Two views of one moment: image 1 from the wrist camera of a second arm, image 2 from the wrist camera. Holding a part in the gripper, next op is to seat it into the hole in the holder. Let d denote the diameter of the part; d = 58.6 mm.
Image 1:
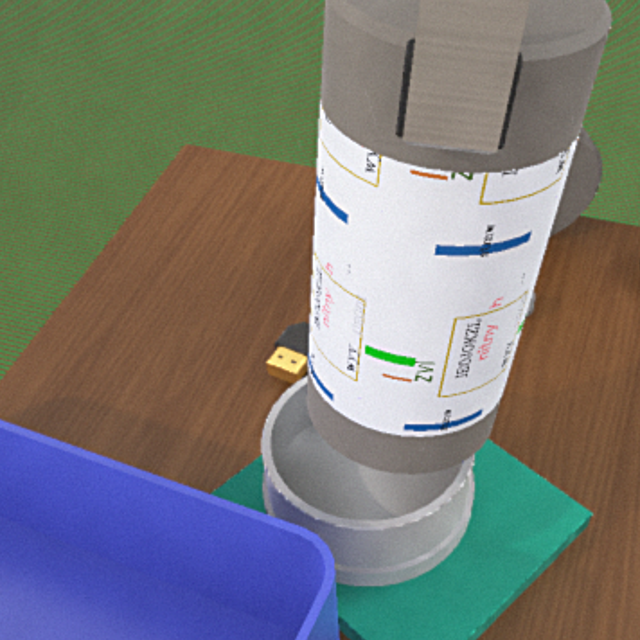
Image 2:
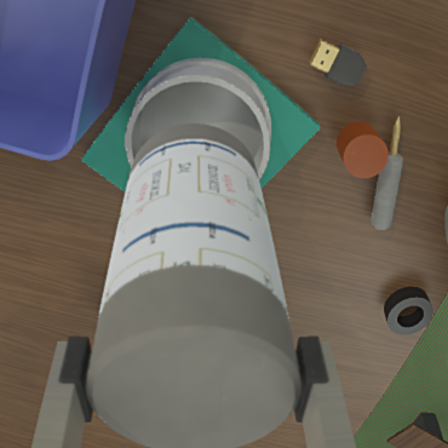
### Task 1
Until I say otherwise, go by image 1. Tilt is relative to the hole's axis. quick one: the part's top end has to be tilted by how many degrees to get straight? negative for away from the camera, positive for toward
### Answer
+5°
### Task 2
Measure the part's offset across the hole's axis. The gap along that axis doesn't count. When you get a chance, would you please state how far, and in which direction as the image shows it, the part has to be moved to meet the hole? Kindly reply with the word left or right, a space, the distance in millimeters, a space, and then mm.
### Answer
left 10.0 mm
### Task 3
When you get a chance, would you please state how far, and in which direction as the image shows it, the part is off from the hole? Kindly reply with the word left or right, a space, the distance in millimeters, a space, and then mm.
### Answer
right 10.0 mm
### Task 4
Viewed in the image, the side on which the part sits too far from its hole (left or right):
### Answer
Right
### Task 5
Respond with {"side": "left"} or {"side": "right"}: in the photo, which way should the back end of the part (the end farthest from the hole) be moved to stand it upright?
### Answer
{"side": "left"}
